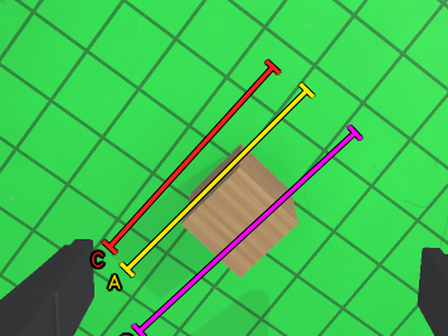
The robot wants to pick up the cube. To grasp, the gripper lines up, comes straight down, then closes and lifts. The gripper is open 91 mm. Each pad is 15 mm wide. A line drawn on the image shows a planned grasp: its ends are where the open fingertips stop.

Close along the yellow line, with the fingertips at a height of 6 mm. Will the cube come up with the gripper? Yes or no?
Yes
